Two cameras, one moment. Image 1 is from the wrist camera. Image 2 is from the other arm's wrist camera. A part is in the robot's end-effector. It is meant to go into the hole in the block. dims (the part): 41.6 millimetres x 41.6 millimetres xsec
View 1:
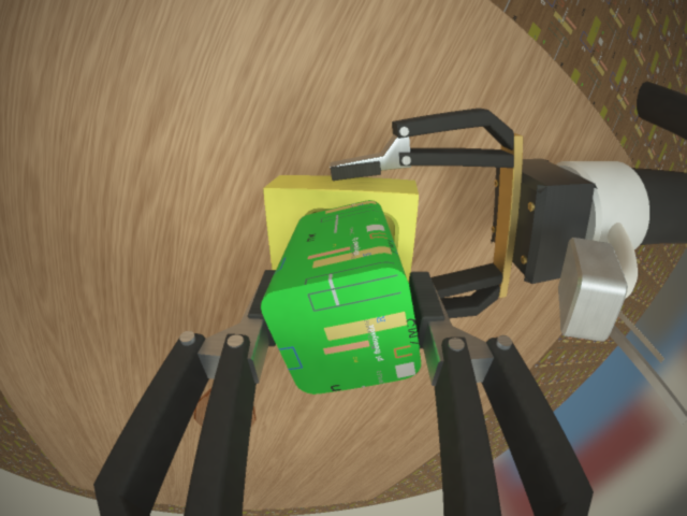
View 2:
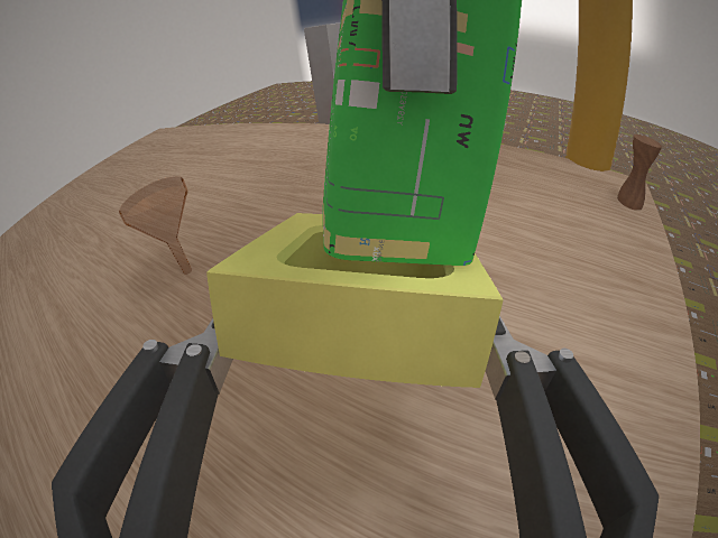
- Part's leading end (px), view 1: (347, 247)
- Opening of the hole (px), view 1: (349, 254)
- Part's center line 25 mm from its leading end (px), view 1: (346, 270)
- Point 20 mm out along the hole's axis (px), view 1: (343, 275)
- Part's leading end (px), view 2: (391, 231)
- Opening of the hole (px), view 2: (369, 245)
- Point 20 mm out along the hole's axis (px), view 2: (373, 180)
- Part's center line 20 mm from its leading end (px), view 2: (400, 167)
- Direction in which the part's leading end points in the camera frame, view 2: [-0.11, 0.88, 0.47]
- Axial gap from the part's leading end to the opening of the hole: 4.7 mm
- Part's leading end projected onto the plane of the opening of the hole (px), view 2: (390, 246)
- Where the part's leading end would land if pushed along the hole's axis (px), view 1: (348, 243)
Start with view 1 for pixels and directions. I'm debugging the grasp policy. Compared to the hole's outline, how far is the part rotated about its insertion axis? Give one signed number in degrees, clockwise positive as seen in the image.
-15°
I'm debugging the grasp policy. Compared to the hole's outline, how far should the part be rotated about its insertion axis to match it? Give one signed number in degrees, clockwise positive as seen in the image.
15°
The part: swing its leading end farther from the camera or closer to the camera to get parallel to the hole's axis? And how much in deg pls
6 deg closer
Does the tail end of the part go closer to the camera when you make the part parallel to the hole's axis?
No
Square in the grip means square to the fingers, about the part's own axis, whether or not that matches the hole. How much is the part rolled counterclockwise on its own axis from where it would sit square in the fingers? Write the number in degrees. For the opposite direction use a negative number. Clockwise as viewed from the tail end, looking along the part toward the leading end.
15
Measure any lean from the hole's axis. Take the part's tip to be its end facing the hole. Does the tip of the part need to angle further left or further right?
Further right
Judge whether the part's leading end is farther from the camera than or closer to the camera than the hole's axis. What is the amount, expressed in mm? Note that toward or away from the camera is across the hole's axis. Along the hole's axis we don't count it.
5.9 mm closer
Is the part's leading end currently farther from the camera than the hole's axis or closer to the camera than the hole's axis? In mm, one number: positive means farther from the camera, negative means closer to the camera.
-5.9
